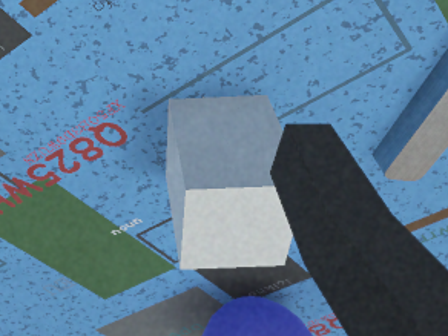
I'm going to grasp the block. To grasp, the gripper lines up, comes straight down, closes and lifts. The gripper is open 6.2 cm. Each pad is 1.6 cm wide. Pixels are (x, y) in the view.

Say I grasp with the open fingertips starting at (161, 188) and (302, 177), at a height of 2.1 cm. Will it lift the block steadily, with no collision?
Yes
